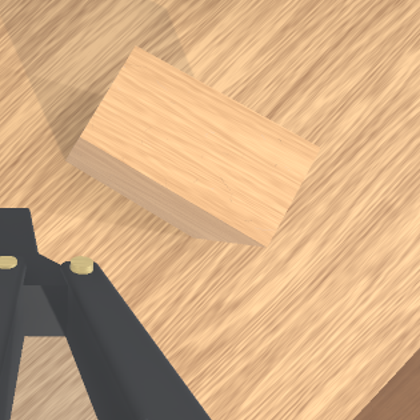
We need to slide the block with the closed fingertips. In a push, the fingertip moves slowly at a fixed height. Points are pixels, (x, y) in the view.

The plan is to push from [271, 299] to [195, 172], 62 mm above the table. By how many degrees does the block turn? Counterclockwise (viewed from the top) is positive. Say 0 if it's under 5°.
0
